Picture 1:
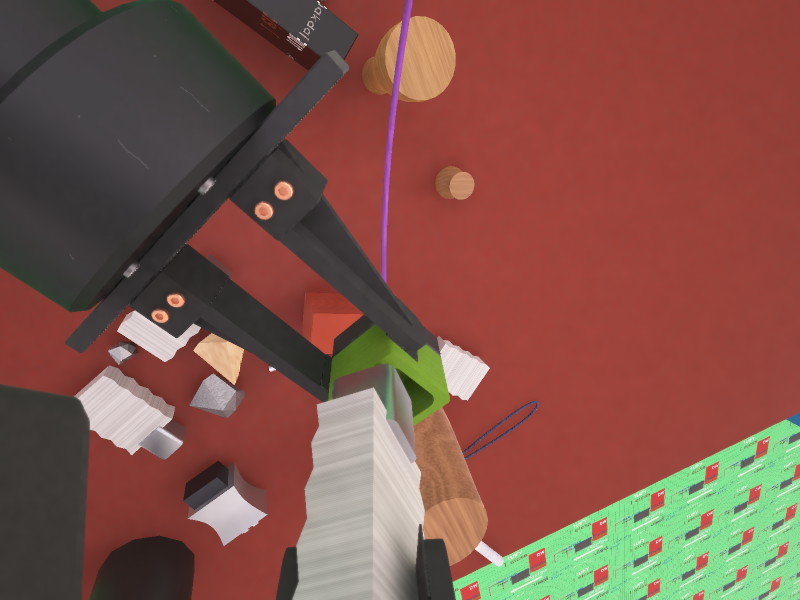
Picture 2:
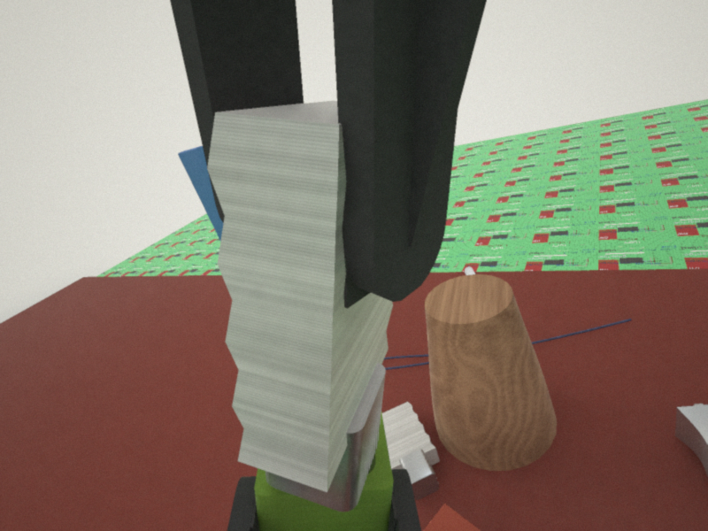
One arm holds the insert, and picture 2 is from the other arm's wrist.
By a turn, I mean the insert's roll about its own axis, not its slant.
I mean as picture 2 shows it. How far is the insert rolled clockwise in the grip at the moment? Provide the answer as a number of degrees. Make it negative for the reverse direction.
-22
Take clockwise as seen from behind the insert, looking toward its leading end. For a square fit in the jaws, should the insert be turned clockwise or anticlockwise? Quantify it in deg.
clockwise, 22°
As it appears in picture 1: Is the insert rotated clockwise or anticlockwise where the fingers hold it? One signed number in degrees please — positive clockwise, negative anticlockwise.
-22
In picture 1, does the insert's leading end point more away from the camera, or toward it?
away
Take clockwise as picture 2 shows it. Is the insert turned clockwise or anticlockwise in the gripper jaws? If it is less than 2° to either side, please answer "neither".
anticlockwise
